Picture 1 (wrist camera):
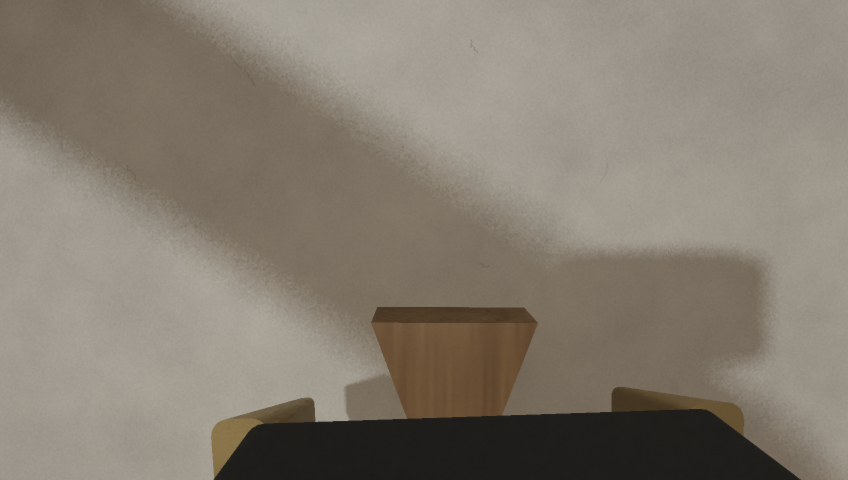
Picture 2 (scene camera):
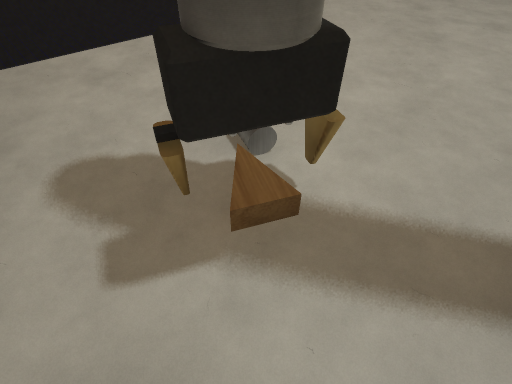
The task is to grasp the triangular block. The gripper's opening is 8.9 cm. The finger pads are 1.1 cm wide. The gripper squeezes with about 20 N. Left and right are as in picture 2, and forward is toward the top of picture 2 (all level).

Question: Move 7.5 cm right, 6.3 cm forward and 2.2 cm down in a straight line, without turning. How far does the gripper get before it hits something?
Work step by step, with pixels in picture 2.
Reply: Path of the gripper's tip: (251, 174) to (335, 147)
Height above the table: 2.6 cm to 0.3 cm
After 3.7 cm, a finger hits the triangular block at (234, 176).
Answer: About 3.7 cm
